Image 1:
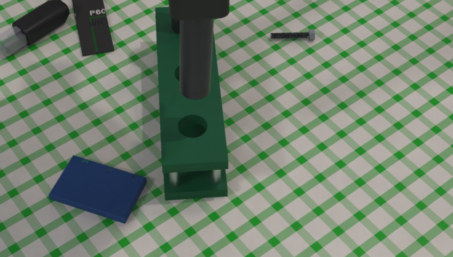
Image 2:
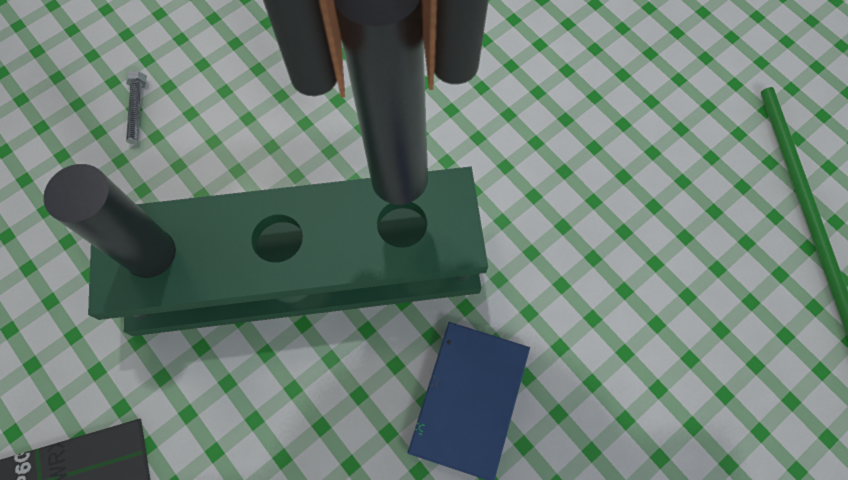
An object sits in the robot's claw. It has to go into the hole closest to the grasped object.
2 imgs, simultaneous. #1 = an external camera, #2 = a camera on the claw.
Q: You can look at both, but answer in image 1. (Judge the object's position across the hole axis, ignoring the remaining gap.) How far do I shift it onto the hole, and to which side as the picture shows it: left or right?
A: 1.5 mm to the left
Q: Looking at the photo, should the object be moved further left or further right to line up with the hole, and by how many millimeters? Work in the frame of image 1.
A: Further left, 1.5 mm
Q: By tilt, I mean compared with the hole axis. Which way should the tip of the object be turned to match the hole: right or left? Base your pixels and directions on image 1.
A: Right
